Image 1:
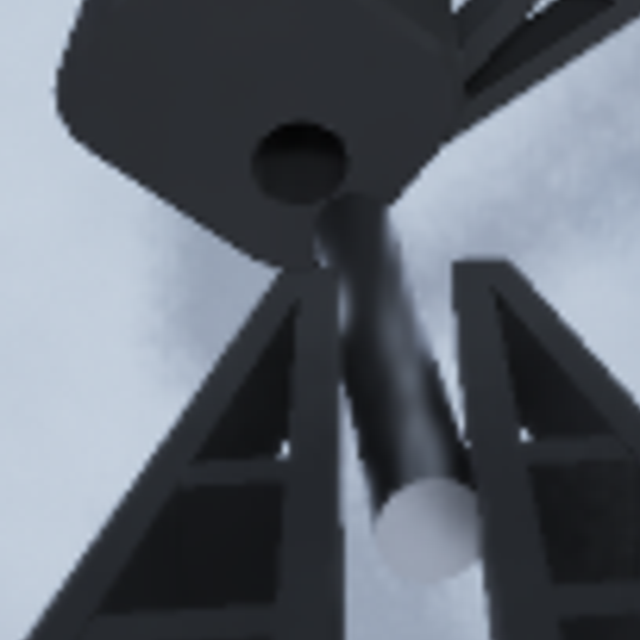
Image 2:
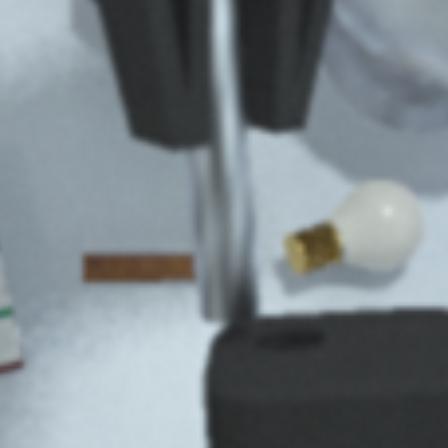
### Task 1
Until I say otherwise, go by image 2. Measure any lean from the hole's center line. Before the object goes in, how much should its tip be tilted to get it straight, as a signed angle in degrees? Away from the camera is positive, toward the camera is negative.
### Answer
-8°

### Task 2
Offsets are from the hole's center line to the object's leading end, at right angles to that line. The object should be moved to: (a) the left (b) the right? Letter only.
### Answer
b

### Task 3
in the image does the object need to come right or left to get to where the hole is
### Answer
right

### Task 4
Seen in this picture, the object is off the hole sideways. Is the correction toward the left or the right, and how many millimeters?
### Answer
Toward the right, 5.7 mm

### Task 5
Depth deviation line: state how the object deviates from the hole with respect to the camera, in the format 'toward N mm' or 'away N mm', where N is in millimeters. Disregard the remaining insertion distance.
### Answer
away 1.1 mm
